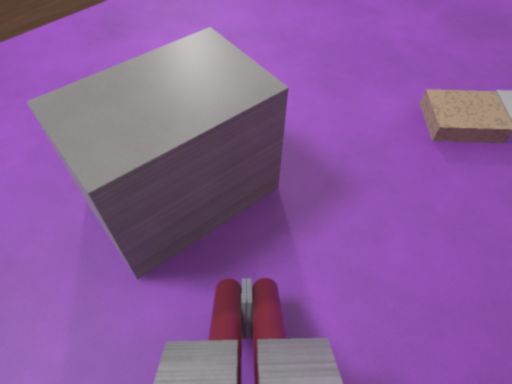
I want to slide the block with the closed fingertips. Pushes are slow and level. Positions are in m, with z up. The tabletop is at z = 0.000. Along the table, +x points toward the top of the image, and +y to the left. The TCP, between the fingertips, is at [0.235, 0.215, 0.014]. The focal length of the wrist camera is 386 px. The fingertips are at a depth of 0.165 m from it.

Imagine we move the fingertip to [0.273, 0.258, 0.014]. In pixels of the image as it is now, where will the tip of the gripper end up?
[159, 220]

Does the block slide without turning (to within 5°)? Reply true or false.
false

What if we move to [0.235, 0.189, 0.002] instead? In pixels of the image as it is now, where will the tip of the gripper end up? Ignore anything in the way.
[305, 306]

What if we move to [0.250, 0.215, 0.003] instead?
[247, 273]

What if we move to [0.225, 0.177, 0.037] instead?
[350, 299]
